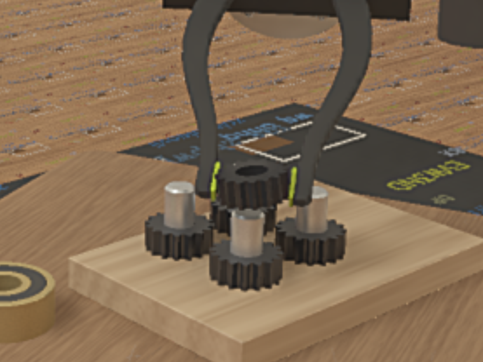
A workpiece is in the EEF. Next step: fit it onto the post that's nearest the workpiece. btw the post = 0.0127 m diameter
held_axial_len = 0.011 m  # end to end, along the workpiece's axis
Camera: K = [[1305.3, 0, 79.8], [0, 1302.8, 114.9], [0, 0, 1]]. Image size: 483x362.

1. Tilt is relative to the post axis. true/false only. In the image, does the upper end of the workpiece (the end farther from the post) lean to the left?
true
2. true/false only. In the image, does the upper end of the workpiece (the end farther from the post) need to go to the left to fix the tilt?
false
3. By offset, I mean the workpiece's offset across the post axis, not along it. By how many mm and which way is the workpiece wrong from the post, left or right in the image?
2 mm right
